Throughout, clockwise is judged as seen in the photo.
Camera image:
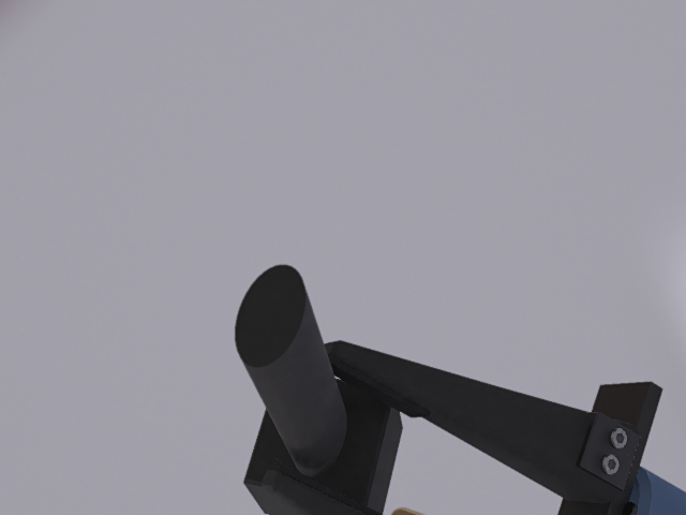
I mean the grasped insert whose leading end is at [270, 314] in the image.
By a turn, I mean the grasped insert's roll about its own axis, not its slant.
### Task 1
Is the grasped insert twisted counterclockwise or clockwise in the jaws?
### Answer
Counterclockwise

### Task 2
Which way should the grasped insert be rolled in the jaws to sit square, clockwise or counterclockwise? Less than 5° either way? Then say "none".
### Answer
Clockwise
